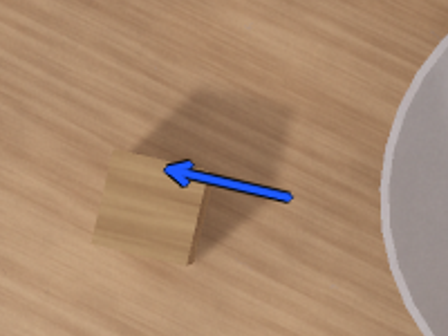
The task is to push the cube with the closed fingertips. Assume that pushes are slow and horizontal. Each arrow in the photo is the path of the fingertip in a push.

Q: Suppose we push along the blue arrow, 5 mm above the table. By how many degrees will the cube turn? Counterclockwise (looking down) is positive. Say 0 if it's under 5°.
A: 32

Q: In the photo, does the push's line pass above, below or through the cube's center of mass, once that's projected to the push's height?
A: Above it

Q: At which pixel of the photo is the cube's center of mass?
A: (155, 207)

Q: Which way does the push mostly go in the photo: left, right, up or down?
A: left

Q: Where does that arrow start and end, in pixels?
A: From (287, 197) to (169, 169)
